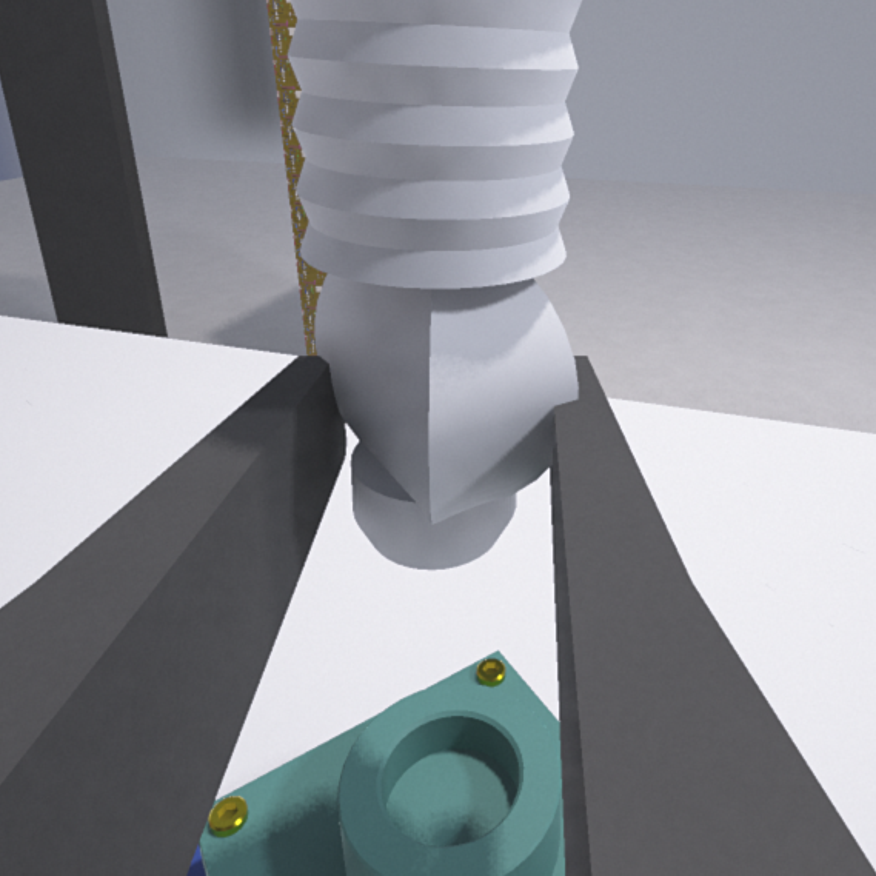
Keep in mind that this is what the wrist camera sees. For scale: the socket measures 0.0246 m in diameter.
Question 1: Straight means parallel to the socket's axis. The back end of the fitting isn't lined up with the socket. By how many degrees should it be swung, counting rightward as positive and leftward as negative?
-2.6°

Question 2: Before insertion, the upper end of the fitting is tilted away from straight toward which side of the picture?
Right

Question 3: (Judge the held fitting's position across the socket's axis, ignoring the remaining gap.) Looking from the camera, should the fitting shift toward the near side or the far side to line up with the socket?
Far side

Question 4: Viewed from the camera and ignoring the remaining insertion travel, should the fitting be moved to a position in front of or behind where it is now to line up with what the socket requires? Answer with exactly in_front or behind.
behind

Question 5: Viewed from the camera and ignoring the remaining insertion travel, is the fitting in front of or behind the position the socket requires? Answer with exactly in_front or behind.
in_front
